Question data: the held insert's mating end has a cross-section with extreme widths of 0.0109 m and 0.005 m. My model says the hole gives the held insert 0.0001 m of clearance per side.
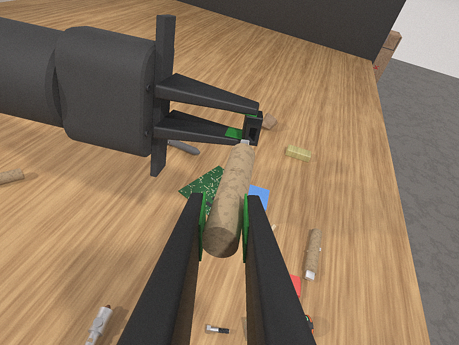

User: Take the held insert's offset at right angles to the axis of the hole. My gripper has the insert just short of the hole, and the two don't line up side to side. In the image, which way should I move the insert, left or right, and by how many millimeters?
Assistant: Right, 5.2 mm

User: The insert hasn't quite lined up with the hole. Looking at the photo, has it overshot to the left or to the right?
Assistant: It has overshot to the left.

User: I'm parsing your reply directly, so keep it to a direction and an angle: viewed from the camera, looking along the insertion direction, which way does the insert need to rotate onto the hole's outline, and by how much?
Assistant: clockwise 6°

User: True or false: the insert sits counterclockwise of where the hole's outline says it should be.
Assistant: True.

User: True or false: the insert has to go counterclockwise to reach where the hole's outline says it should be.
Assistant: False.

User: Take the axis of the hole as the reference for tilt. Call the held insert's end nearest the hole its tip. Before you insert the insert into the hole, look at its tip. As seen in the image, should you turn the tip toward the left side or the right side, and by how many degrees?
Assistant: The left side, 6 degrees

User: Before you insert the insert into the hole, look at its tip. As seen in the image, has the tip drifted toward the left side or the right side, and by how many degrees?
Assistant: The right side, 6 degrees

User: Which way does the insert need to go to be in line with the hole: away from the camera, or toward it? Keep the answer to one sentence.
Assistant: It needs to go away from the camera.

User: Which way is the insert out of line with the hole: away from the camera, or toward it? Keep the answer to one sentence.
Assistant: It is out of line toward the camera.
